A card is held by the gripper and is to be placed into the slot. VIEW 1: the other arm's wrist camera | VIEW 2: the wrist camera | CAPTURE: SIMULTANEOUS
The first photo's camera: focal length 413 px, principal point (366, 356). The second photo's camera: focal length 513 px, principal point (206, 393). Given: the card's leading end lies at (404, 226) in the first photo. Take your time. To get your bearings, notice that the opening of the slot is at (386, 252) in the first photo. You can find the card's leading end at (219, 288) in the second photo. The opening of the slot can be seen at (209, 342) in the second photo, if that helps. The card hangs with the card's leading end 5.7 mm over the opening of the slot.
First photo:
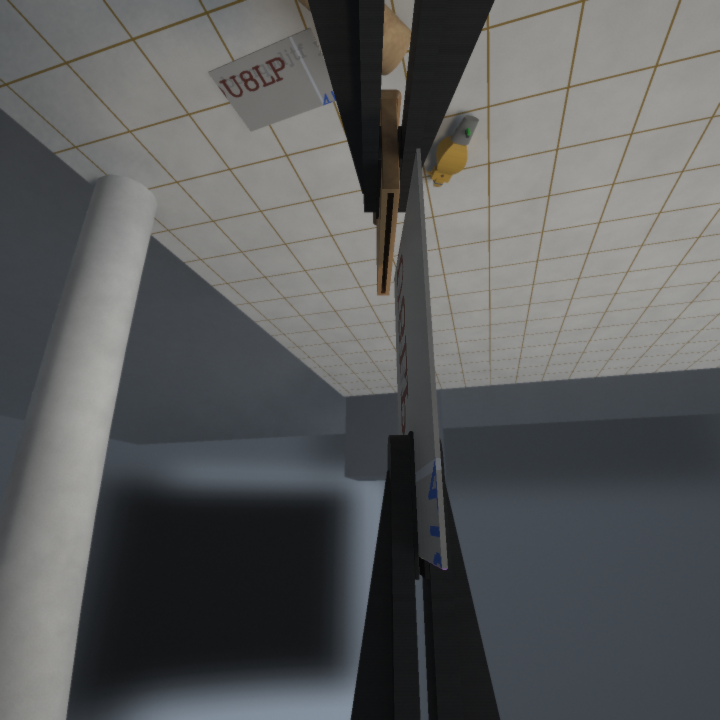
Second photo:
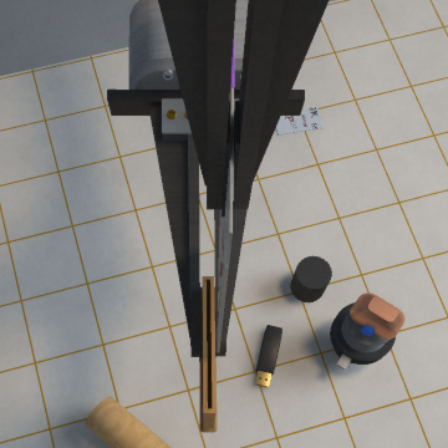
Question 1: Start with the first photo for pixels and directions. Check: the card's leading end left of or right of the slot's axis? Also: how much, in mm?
Right, 5.9 mm
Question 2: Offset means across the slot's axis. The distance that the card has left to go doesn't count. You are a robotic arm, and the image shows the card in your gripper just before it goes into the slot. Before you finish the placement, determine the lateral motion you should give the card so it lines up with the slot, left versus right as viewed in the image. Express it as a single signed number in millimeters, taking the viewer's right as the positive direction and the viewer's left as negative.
-5.9 mm
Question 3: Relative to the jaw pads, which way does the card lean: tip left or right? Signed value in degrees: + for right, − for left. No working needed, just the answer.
0
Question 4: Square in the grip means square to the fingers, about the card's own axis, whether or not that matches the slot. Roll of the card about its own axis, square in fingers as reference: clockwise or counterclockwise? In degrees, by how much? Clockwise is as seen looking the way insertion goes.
Clockwise, 1°
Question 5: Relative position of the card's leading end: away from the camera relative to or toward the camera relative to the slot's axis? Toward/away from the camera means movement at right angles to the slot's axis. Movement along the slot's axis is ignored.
Toward
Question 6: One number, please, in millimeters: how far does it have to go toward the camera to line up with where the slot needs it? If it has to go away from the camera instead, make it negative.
-20.1 mm
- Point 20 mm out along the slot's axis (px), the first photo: (387, 304)
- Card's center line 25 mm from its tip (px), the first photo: (407, 302)
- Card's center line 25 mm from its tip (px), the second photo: (221, 257)
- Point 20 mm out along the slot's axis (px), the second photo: (210, 323)
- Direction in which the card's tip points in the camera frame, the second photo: [-0.01, 0.24, 0.97]
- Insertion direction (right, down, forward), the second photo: [-0.01, 0.24, 0.97]
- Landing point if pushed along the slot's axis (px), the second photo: (218, 294)
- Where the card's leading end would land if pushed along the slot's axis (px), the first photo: (403, 210)
